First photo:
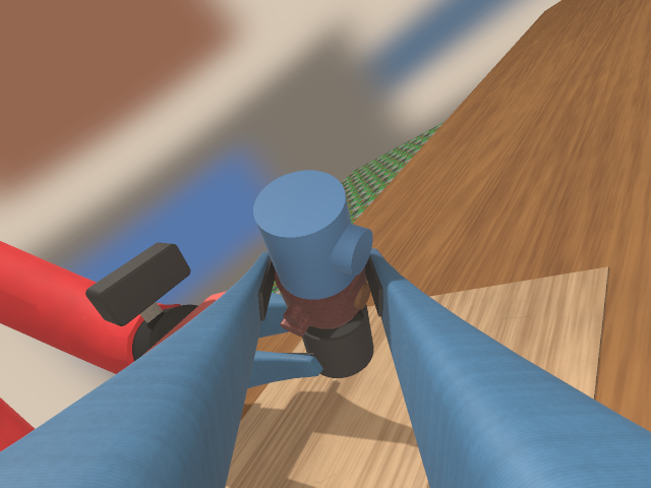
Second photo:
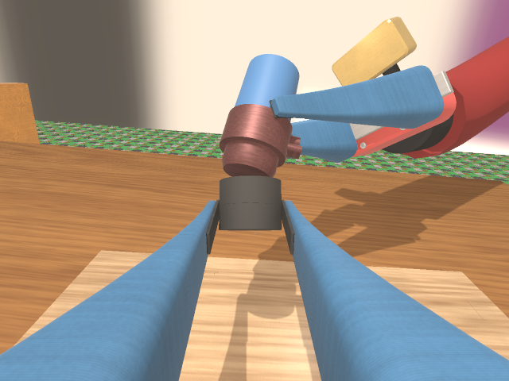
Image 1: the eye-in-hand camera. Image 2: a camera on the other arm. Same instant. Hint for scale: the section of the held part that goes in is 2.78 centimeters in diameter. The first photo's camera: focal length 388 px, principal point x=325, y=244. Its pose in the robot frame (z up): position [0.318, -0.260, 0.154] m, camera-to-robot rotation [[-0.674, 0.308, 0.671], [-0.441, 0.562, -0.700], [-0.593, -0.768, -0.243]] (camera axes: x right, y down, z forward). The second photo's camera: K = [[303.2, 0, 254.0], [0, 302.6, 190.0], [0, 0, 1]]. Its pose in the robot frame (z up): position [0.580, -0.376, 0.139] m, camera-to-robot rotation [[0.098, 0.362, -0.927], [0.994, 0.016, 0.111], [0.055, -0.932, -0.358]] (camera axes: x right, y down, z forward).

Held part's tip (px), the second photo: x=246, y=174
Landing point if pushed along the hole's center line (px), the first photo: x=331, y=309
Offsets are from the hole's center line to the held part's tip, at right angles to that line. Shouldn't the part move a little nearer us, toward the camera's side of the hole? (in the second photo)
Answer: No
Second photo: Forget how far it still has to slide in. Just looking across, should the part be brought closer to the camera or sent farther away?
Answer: farther away
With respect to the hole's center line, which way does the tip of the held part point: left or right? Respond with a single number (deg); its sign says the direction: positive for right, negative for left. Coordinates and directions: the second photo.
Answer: -14
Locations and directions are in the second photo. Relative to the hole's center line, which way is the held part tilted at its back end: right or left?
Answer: Right
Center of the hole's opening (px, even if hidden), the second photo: x=250, y=181
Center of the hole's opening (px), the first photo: x=332, y=313
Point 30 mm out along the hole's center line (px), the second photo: x=250, y=124
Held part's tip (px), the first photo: x=330, y=303
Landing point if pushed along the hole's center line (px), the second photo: x=246, y=181
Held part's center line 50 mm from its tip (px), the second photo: x=268, y=91
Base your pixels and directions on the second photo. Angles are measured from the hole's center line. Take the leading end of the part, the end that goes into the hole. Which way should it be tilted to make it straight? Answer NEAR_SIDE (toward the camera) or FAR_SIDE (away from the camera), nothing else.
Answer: FAR_SIDE
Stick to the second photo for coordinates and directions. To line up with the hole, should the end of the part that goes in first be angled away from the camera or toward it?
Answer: away
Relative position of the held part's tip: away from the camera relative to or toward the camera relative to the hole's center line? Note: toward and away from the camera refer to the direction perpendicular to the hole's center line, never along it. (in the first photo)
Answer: Away
